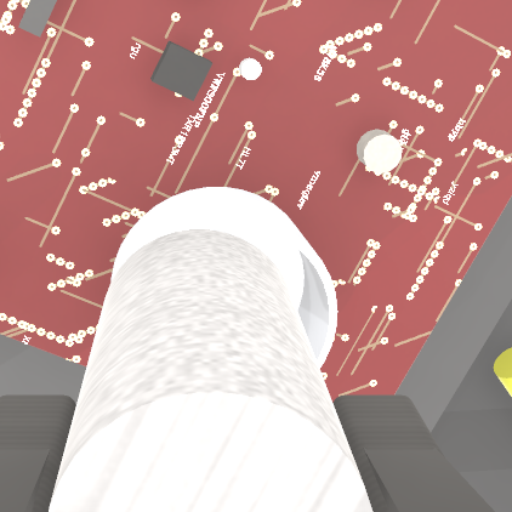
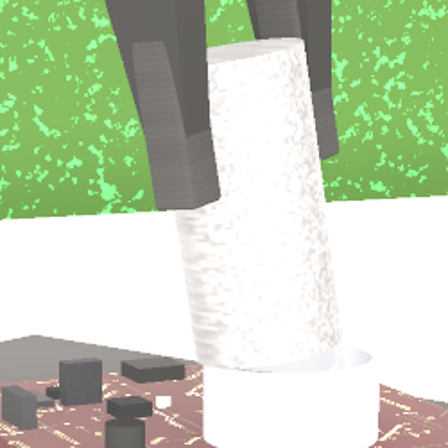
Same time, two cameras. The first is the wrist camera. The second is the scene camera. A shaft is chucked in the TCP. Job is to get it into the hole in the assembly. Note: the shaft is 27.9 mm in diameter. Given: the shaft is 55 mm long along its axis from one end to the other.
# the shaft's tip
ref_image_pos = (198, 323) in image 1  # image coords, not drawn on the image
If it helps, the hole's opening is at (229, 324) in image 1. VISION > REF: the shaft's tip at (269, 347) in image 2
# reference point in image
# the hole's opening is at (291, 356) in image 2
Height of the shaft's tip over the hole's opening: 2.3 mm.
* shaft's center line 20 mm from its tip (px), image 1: (201, 379)
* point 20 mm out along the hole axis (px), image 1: (257, 393)
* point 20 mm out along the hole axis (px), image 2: (293, 250)
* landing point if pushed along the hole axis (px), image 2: (269, 359)
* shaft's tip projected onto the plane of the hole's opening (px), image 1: (196, 316)
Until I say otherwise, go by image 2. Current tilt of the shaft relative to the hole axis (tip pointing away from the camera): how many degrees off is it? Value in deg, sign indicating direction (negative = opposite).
3
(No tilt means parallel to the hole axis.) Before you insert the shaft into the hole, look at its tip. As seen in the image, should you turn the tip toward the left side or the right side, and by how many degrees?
The left side, 9 degrees
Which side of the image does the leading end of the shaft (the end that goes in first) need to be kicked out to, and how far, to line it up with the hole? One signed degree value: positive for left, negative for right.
9°
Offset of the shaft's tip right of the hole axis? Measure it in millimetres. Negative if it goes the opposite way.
-4
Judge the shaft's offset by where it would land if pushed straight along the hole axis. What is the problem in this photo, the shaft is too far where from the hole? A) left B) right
A
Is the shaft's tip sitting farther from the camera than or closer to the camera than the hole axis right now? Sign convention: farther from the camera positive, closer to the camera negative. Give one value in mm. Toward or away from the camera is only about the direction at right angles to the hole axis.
-3
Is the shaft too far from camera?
No
